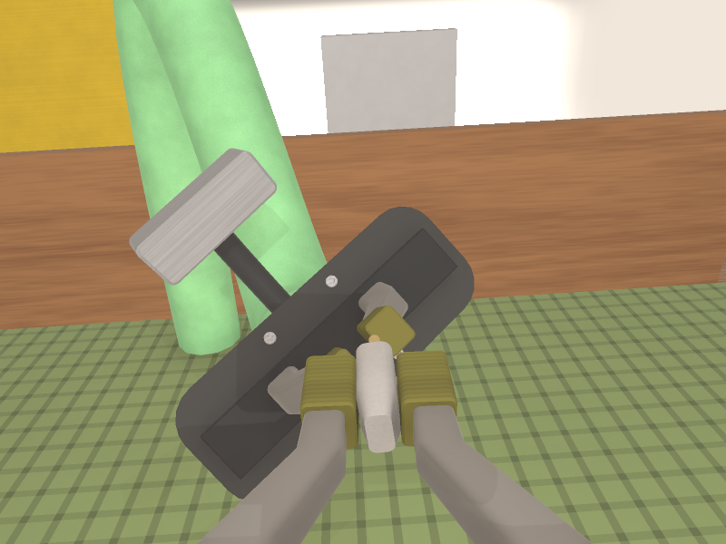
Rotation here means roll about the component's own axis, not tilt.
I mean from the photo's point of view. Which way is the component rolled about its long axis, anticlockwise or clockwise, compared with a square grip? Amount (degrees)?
anticlockwise, 5°
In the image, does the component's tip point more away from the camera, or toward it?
away
